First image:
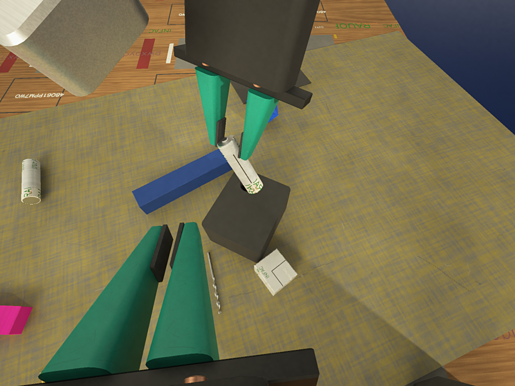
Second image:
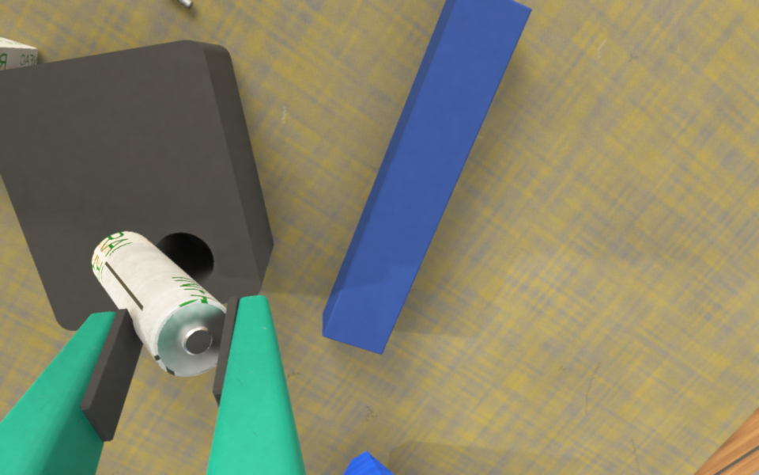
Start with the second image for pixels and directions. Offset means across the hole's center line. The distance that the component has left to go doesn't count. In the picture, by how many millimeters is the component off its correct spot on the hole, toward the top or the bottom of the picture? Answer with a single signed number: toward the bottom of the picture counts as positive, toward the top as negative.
-4.4 mm

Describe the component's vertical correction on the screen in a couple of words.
Move it down

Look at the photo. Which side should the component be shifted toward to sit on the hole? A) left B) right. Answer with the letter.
B

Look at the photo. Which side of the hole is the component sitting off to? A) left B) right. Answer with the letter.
A

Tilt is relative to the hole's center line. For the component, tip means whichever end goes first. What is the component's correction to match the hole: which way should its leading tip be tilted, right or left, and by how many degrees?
Right, 32 degrees

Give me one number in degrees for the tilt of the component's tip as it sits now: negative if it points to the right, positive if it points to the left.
+32°

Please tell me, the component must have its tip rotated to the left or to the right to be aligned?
To the right.
